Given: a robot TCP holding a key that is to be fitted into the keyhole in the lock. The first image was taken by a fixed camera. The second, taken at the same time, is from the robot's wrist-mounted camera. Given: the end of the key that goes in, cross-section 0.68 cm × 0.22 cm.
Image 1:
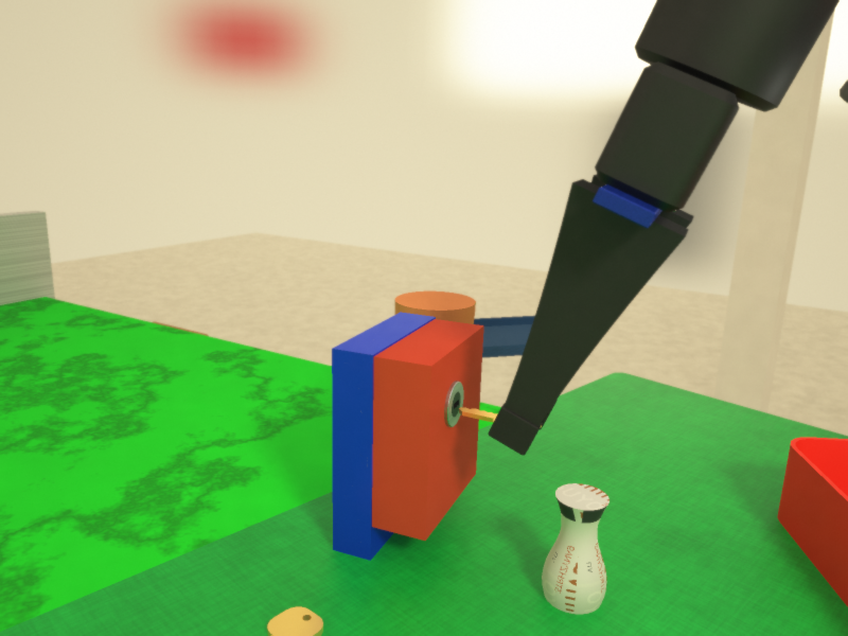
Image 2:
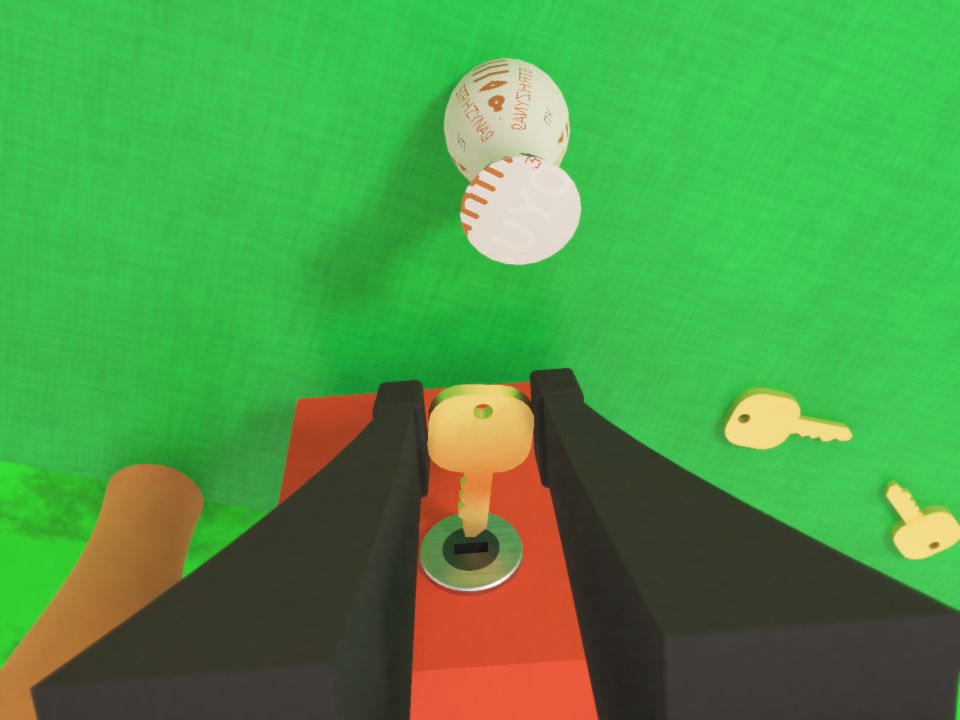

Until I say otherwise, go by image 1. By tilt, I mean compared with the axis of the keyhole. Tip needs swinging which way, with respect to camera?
Toward the camera.
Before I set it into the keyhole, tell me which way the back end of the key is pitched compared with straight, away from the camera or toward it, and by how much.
Toward the camera by 7°
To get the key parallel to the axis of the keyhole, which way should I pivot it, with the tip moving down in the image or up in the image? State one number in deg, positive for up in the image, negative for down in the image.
-2
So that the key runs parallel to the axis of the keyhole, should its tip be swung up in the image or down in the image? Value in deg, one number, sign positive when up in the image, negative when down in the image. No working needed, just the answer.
-2
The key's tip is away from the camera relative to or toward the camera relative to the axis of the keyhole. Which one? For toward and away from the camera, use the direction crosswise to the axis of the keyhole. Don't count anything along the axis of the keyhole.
Away
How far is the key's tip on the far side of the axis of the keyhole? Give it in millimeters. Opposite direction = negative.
1.0
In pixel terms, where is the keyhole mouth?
x=456, y=404
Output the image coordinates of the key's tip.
x=459, y=409
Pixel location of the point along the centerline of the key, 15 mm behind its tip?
x=487, y=416
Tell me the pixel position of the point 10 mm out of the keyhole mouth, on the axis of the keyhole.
x=475, y=407
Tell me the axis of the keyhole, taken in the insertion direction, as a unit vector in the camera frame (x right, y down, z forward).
[-0.92, -0.13, 0.37]
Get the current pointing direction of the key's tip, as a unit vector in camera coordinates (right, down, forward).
[-0.86, -0.13, 0.49]
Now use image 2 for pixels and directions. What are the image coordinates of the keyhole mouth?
x=470, y=548
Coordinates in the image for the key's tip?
x=470, y=533
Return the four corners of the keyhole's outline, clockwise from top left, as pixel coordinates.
x=453, y=544, x=487, y=541, x=488, y=552, x=454, y=554
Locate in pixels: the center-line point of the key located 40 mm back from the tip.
x=483, y=396
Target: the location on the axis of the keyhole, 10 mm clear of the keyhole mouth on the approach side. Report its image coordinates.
x=467, y=516
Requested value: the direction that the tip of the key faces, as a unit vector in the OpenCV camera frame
[-0.07, 0.78, 0.62]
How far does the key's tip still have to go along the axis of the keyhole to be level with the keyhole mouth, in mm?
2.1 mm
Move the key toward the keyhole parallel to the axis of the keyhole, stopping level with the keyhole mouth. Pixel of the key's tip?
x=470, y=539
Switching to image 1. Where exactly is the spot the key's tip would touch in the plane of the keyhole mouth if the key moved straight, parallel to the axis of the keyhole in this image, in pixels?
x=455, y=409
